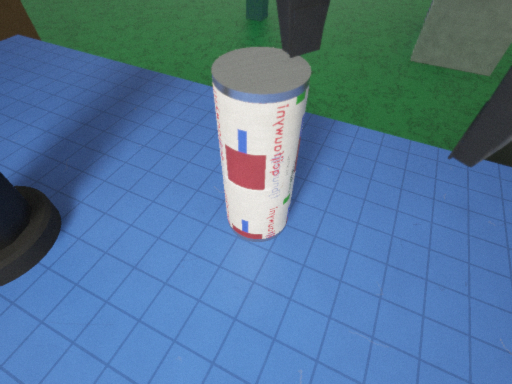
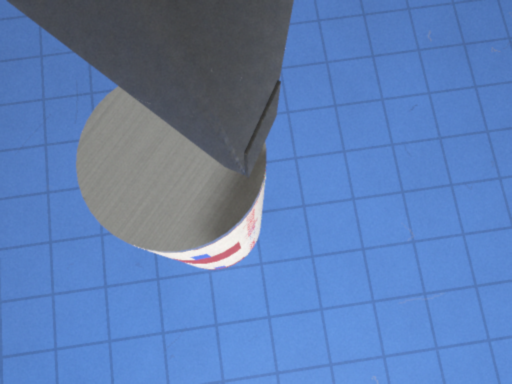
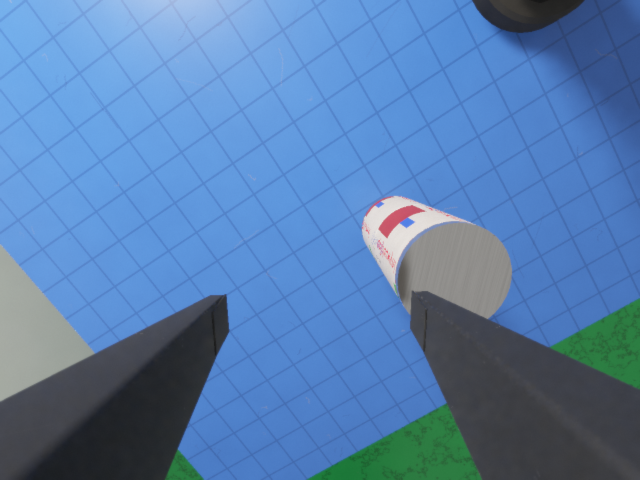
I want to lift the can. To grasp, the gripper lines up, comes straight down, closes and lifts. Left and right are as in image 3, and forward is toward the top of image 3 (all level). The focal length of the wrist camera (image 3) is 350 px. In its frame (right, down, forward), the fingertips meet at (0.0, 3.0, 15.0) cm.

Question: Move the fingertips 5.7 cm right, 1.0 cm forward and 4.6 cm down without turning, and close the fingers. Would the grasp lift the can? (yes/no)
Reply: yes

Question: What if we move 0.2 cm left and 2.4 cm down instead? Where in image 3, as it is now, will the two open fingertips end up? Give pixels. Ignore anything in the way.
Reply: (235, 291) and (393, 288)

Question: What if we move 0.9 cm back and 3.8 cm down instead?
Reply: (246, 298) and (391, 295)

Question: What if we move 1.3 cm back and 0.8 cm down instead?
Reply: (233, 332) and (404, 329)

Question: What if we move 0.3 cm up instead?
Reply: (226, 315) and (412, 312)
